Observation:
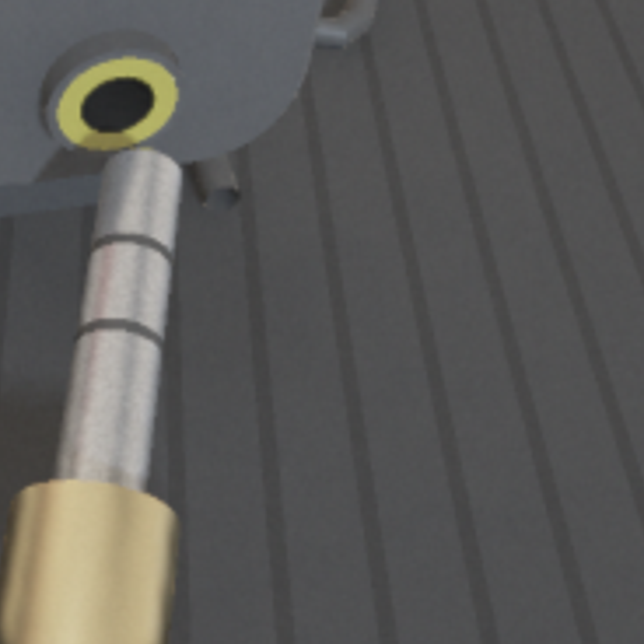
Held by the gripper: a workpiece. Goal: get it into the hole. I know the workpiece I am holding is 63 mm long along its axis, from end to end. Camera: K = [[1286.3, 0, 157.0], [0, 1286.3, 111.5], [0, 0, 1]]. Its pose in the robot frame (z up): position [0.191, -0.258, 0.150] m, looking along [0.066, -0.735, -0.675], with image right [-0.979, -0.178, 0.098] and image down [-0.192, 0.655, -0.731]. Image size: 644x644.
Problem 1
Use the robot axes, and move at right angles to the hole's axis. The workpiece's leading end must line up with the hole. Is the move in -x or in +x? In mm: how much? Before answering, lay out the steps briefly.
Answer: Move right ≈ -0.3 mm, along [-0.85, -0.41, 0.33]
Move away from the camera ≈ -0.7 mm, along [-0.29, -0.14, -0.95]
x: -0.3 × -0.85 + -0.7 × -0.29 = 0.5 mm
Answer: +x, 0.5 mm

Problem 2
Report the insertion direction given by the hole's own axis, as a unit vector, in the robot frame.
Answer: [0.44, -0.90, 0.00]

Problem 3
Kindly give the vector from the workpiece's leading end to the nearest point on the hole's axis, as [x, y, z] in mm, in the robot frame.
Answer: [0.5, 0.2, 0.5]

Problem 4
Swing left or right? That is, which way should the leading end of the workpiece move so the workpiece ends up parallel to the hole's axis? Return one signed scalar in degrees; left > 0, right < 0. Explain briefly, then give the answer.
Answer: Leading end at [144, 165]
30 mm back along its center line: [94, 518]
If it were straight, that would be at [263, 488]
The difference has a component of 169.8 px left
At about 15.28 px/mm, that's 169.8 / 15.28 = 11.1 mm
Its tail end leans asin(11.1 / 30) = 22° that way, so its leading end points right
Answer: 22
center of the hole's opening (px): [117, 105]
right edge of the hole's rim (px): [154, 91]
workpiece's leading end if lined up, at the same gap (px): [138, 161]
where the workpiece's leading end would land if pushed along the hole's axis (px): [123, 109]
